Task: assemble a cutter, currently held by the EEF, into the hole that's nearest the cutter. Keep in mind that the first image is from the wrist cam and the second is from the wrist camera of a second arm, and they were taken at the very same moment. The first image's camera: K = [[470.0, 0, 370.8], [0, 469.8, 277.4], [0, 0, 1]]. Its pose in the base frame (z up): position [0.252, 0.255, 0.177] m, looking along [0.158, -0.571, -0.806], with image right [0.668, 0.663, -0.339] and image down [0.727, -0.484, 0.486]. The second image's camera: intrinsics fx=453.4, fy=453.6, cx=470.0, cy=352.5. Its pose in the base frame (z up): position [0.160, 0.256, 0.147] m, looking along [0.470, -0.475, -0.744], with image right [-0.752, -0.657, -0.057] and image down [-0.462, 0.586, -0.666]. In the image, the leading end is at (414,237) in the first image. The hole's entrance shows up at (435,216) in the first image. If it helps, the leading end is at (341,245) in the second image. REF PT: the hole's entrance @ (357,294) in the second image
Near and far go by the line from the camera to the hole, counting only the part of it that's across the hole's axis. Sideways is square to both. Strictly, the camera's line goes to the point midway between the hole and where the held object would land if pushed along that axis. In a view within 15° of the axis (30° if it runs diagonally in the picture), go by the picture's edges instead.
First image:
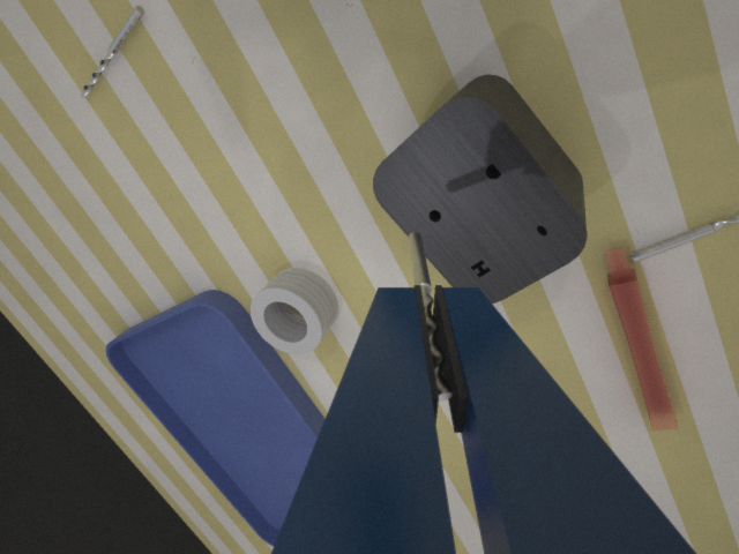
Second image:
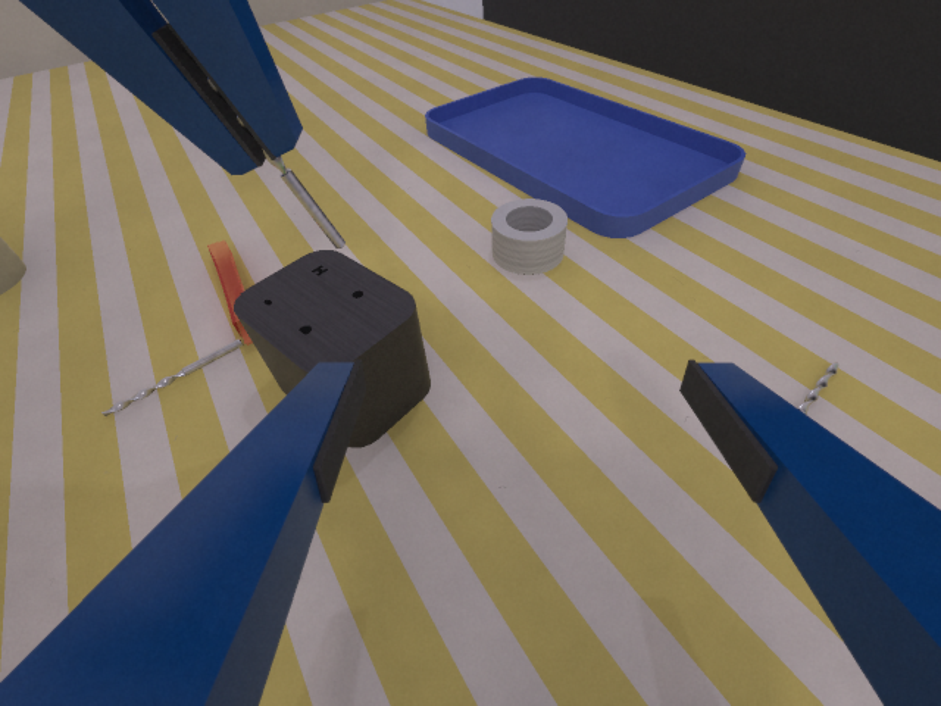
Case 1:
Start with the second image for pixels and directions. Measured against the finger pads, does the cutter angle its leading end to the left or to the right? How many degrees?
0°
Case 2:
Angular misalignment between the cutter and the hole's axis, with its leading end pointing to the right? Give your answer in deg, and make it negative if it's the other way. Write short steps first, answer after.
Leading end at (341,245)
20 mm back along its center line: (299,191)
If it were straight, that would be at (322,185)
The difference has a component of 23.6 px to the left
At about 3.67 px/mm, that's 23.6 / 3.67 = 6.4 mm
Its back end leans asin(6.4 / 20) = 19° that way, so its leading end points to the right
Final answer: 19
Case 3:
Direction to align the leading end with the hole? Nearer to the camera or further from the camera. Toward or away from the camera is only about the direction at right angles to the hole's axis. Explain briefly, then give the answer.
The second image: leading end at (341,245), hole at (357,294)
The first image: leading end at (414,237), hole at (435,216)
Let g be the gap along the axis, d the offset away from the second image's camera, and s the offset to the right in the second image
s ≈ -0.3 mm
In the second image it looks 15.8 mm out along the axis: 0.78 g + 0.62 d = 15.8
In the first image it looks -1.7 mm across the axis (right is positive): 0.66 d - 0.75 s = -1.7
Solving: g = 22.6 mm, d = -2.9 mm
Final answer: Further
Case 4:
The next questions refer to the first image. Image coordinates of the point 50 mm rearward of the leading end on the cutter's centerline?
(436,363)
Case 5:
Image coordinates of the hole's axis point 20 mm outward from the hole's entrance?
(418,243)
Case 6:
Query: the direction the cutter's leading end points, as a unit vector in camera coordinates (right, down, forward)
[0.00, -0.52, 0.85]
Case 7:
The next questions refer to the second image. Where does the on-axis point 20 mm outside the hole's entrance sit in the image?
(342,246)
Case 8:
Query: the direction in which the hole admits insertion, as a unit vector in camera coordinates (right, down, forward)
[0.06, 0.67, 0.74]
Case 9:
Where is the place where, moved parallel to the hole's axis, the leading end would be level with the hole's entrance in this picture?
(358,299)
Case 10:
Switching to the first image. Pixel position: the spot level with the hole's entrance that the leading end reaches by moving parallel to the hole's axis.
(433,207)
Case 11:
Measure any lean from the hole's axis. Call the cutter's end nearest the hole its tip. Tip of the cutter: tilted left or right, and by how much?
Left by 18°
